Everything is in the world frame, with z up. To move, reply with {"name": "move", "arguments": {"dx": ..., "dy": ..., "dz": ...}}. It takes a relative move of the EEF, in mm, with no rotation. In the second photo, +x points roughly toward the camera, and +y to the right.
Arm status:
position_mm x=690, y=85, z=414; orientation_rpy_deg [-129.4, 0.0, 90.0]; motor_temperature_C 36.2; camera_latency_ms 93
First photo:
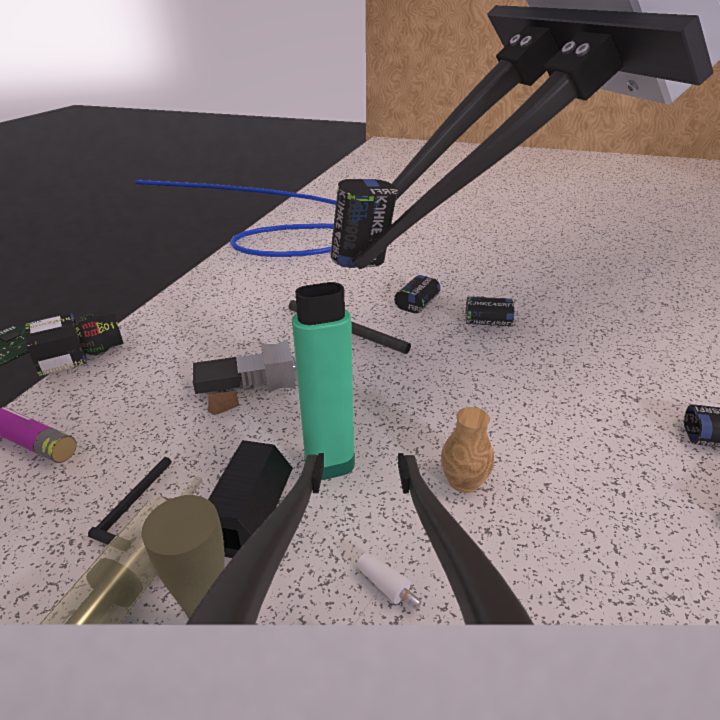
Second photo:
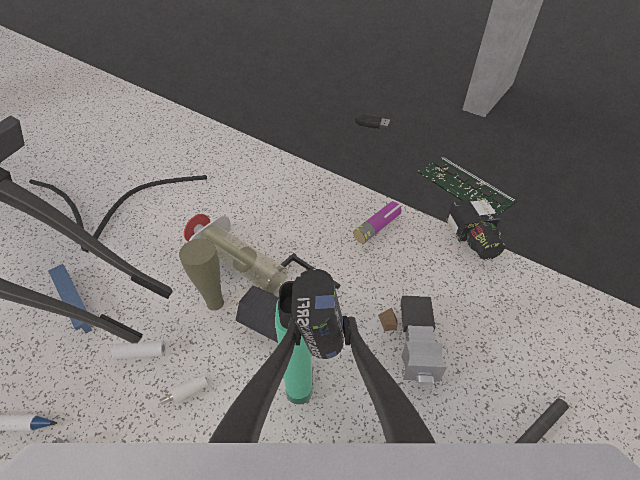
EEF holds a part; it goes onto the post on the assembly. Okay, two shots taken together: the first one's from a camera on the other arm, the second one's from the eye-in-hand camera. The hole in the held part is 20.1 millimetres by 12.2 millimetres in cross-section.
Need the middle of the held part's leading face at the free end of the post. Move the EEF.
{"name": "move", "arguments": {"dx": -20, "dy": -16, "dz": -4}}
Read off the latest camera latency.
93 ms
